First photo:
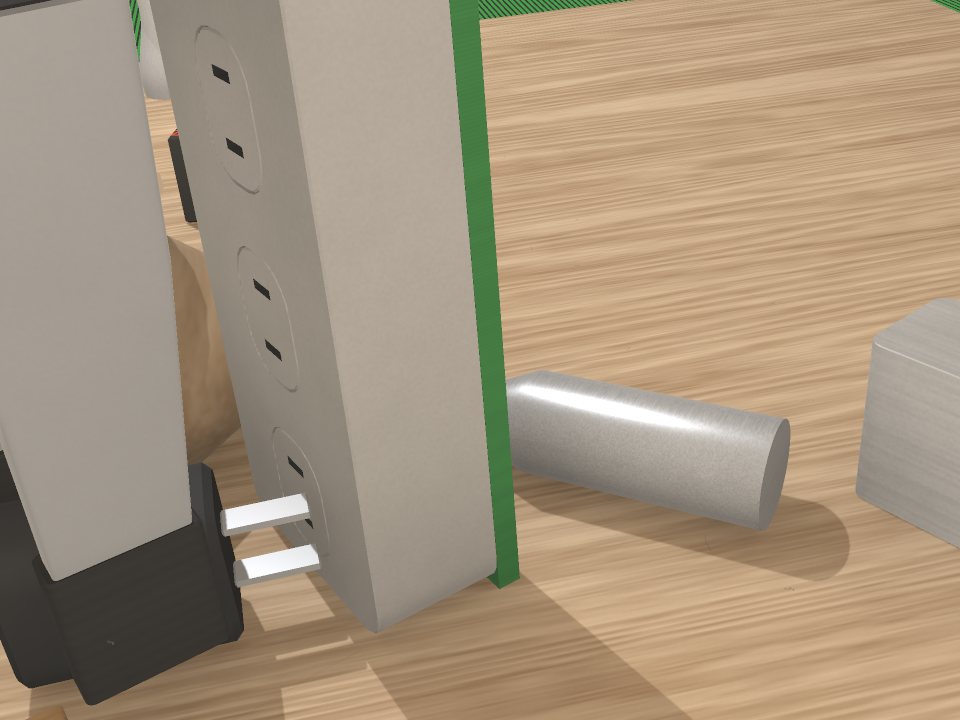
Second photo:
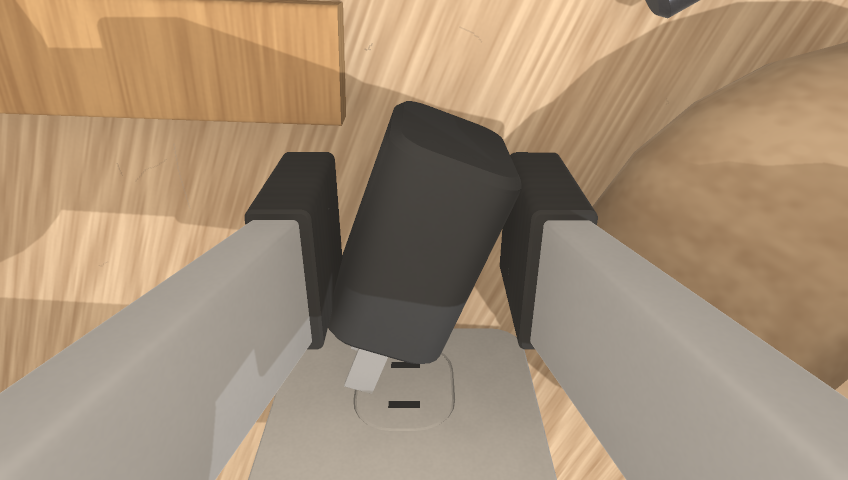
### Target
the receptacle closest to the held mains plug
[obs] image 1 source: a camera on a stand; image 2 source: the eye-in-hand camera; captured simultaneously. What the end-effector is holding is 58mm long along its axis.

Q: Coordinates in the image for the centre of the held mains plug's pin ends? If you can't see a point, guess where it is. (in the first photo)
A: (314, 530)

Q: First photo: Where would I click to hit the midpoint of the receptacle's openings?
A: (300, 492)

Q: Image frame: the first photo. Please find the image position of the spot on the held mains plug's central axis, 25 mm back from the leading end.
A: (185, 558)

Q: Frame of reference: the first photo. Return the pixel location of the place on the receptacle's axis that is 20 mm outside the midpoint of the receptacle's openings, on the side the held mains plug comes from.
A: (207, 532)

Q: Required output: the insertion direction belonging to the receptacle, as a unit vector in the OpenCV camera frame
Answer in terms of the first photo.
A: [0.82, -0.34, 0.46]

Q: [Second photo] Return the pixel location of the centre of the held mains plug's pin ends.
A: (360, 369)

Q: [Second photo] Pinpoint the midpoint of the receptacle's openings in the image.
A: (404, 383)

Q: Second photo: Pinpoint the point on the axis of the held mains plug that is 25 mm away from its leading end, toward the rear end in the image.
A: (397, 281)

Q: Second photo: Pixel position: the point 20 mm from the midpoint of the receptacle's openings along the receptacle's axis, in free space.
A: (403, 310)

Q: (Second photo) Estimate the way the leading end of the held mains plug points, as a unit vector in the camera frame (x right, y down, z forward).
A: [-0.35, 0.83, 0.43]

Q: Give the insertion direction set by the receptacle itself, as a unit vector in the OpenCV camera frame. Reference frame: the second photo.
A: [0.00, 0.88, 0.47]

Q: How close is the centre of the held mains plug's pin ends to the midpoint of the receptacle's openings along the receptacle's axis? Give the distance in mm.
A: 2 mm

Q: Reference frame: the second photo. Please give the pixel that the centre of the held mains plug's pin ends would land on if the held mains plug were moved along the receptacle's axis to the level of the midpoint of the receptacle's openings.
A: (361, 377)

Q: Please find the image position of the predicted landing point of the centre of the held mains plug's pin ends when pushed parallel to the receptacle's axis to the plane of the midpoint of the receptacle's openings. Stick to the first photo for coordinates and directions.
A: (325, 525)

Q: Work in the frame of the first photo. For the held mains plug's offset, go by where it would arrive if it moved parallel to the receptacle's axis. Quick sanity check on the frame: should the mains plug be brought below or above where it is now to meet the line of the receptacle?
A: Above

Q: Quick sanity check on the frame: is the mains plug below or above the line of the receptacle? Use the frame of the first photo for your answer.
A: Below

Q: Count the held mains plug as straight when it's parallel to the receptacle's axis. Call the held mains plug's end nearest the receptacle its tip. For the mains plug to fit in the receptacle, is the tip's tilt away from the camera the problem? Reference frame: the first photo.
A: No

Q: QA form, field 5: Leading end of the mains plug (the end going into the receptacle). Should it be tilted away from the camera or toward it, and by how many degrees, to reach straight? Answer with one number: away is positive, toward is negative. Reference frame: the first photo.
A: 16.7°

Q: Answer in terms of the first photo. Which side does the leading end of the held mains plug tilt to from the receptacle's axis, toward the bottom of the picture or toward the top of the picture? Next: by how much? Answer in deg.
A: 11.9° down

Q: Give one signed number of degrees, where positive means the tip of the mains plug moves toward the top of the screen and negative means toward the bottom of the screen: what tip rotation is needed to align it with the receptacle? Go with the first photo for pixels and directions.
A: 11.9

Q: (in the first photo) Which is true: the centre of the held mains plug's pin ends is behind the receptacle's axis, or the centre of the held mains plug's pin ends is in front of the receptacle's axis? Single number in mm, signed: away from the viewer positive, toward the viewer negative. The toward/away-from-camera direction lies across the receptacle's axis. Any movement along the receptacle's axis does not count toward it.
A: -6

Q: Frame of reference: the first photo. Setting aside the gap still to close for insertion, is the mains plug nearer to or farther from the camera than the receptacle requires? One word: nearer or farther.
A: nearer

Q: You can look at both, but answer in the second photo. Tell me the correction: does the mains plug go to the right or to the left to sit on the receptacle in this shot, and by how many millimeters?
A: To the right, 10 millimeters

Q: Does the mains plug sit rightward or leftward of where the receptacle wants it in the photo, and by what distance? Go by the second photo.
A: Leftward, 10 mm
